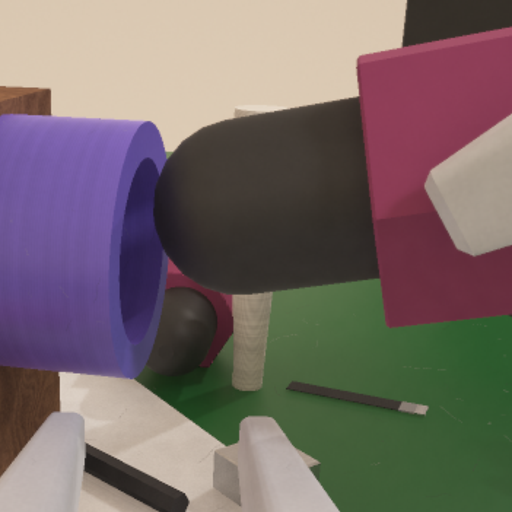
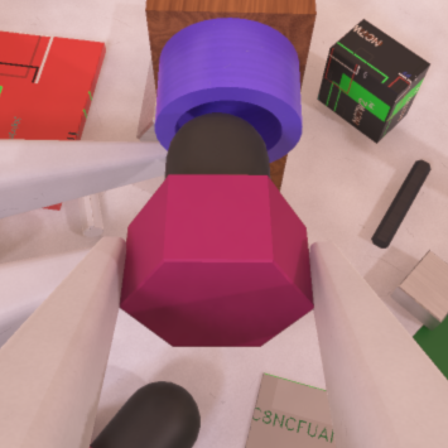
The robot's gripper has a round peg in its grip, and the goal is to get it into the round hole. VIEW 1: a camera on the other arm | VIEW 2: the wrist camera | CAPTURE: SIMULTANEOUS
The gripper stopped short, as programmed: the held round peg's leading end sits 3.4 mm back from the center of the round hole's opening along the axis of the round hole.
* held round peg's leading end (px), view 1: [158, 220]
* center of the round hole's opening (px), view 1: [143, 252]
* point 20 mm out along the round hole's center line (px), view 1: [253, 261]
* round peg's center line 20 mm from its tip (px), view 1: [271, 203]
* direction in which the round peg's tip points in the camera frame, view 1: [-0.96, 0.11, 0.24]
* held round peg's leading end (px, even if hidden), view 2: [217, 129]
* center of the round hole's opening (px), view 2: [228, 132]
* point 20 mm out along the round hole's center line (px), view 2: [228, 188]
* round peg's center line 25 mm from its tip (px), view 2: [217, 192]
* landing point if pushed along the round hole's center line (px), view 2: [217, 119]
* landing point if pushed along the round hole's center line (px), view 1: [139, 219]
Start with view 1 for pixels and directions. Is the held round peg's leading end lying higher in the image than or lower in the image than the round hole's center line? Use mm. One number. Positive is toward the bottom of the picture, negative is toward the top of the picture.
-5.8
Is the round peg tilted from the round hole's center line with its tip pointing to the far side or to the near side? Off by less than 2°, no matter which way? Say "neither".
far side
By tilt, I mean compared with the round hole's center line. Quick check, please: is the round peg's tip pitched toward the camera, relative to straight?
No
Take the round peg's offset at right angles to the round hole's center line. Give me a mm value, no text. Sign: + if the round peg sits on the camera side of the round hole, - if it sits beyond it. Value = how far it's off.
5.1
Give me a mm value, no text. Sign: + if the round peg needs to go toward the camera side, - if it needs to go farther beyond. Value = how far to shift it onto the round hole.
-5.1
